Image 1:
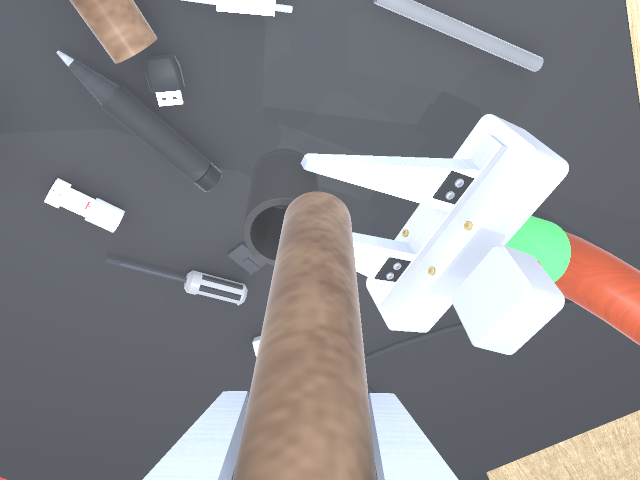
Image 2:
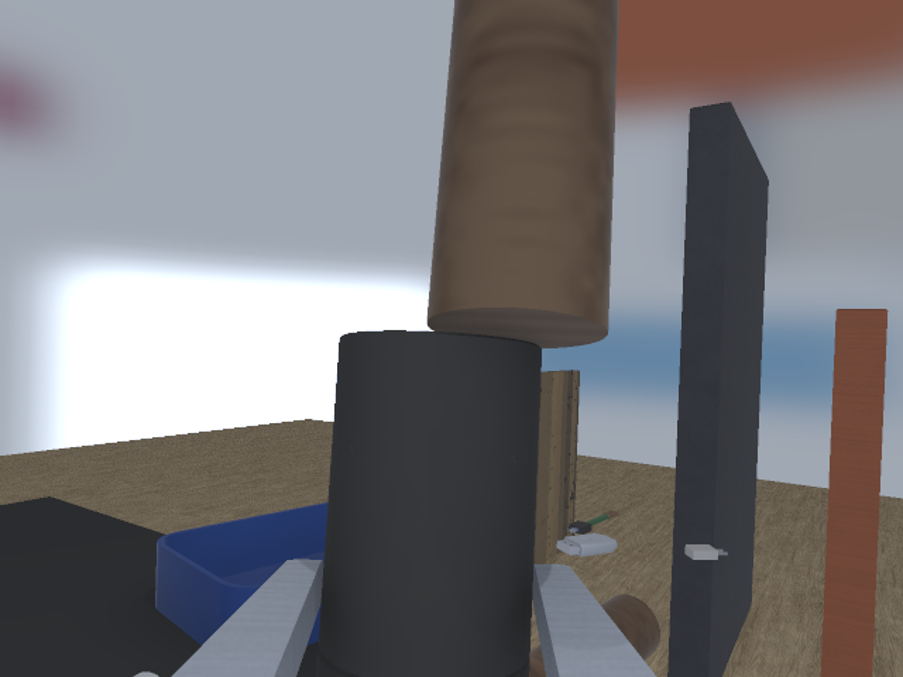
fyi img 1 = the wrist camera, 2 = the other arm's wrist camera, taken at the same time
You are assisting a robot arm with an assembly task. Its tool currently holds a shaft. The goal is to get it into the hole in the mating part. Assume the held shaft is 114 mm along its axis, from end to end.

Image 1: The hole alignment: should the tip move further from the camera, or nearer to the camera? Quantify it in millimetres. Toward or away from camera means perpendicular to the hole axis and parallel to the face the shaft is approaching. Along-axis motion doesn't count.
5.6 mm further

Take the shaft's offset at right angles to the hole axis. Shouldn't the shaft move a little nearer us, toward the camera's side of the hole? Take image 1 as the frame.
No

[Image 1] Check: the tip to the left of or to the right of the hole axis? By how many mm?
13.4 mm right

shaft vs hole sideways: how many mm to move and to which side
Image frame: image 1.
13.4 mm, left

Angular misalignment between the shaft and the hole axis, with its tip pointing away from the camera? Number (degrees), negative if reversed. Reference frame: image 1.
3.8

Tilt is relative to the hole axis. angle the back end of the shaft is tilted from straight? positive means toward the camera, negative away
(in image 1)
+3.8°

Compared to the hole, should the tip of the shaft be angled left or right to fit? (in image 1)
Left.
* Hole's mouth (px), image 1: (283, 234)
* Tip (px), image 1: (317, 222)
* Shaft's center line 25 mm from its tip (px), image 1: (315, 255)
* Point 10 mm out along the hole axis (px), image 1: (283, 248)
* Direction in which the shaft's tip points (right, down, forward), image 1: [0.02, -0.50, 0.87]
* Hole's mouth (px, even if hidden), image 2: (440, 342)
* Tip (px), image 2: (515, 330)
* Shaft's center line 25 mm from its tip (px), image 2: (525, 172)
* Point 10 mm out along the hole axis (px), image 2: (444, 281)
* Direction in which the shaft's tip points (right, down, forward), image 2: [-0.08, 0.98, -0.19]
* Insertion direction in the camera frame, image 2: [-0.05, 0.99, -0.09]
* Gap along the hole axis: 1.5 mm
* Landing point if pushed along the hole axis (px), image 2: (515, 340)
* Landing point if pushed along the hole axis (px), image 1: (317, 220)
